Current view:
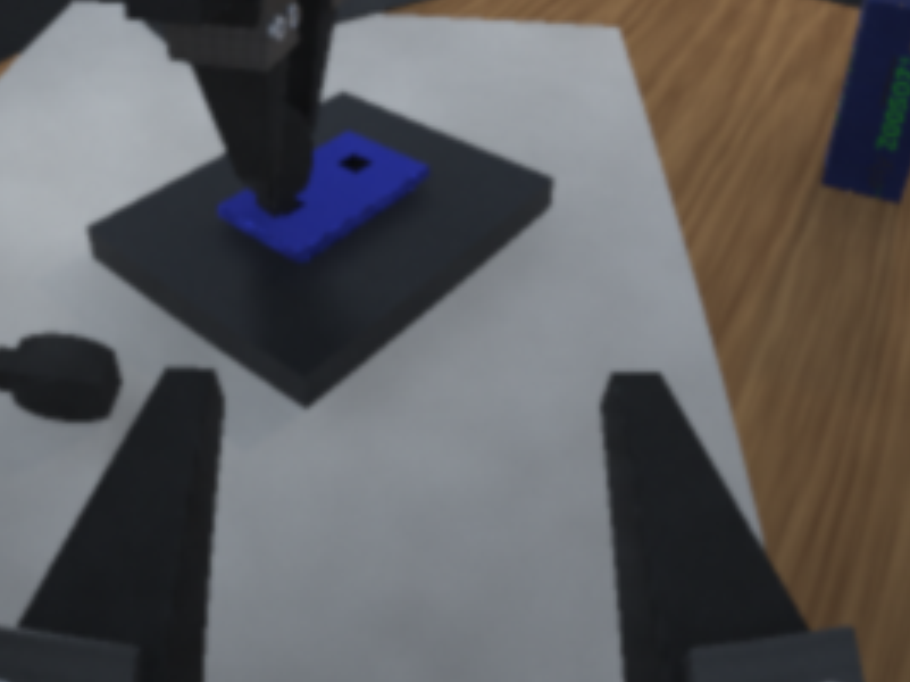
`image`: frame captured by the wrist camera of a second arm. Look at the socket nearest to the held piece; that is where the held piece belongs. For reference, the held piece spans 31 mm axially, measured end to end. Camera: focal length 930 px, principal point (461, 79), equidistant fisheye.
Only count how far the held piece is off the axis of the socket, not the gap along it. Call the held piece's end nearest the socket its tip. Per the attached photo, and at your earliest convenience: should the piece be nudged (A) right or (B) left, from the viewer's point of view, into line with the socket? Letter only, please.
A

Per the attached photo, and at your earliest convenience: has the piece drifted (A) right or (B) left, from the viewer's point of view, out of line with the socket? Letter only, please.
B
